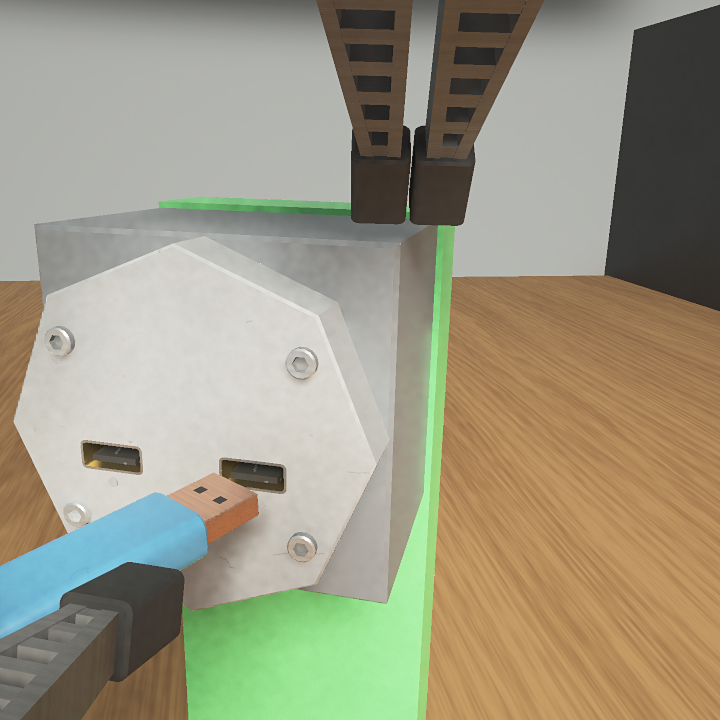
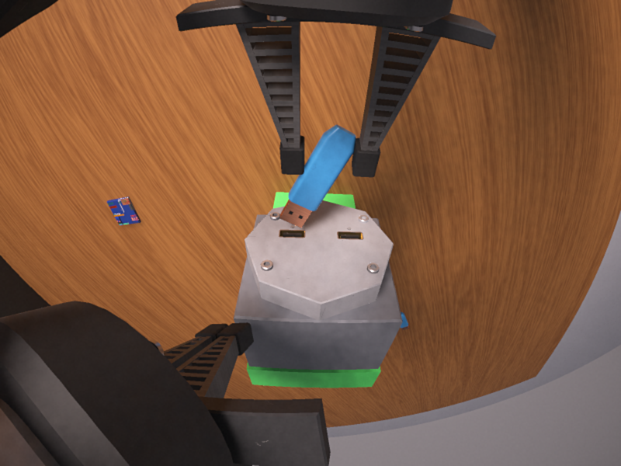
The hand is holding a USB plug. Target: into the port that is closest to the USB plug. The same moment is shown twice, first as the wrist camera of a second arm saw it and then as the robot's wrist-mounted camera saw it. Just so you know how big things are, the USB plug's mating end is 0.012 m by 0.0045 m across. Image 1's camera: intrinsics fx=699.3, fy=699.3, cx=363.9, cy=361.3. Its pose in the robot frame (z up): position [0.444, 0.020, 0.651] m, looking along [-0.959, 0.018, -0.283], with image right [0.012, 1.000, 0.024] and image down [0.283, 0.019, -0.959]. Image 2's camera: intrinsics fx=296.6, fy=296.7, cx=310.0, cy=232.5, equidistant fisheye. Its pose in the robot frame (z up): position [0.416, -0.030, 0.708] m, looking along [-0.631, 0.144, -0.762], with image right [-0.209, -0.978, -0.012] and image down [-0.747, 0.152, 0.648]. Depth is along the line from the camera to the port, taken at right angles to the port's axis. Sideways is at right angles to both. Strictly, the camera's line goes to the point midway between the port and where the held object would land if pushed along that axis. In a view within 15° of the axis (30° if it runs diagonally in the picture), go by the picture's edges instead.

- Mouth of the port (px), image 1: (252, 475)
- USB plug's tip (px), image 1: (236, 492)
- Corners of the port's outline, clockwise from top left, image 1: (221, 459), (283, 467), (283, 491), (222, 483)
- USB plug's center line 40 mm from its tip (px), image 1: (14, 610)
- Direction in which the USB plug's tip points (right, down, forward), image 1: [0.64, -0.28, 0.72]
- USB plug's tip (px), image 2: (290, 221)
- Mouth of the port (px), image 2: (292, 233)
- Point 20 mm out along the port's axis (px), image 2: (291, 201)
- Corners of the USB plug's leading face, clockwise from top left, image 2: (280, 213), (301, 223), (301, 228), (279, 218)
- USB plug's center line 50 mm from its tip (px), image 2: (343, 135)
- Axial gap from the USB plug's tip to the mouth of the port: 8.9 mm
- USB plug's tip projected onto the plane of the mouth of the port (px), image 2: (291, 234)
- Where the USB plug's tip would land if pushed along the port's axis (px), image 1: (254, 472)
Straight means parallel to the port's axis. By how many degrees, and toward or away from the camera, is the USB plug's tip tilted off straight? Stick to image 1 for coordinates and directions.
21 degrees, toward the camera.
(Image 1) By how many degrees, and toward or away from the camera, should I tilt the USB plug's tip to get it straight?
21 degrees, away from the camera.
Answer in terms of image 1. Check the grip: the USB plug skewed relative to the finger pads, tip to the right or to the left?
Right
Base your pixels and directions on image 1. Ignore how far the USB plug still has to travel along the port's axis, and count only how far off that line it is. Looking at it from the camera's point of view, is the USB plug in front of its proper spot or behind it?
front
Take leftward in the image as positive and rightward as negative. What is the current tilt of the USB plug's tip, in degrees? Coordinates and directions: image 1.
-18°
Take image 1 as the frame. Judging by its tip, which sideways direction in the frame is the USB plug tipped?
Right
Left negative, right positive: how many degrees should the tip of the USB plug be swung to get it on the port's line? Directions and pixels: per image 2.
27°
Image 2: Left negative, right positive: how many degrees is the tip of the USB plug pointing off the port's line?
-27°
